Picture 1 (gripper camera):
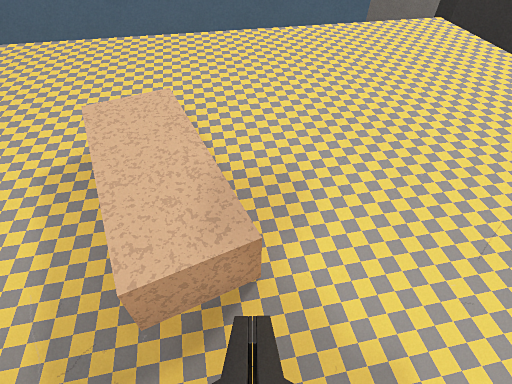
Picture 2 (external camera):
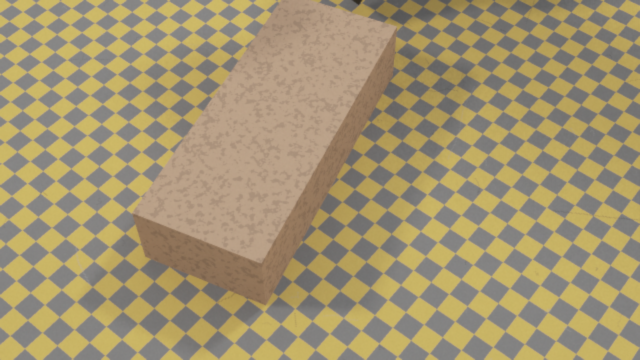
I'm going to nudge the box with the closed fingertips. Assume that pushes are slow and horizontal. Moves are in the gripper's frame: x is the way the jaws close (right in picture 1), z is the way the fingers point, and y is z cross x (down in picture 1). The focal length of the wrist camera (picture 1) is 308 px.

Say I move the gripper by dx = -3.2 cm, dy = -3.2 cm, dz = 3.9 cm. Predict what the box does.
It slides along with almost no turn.
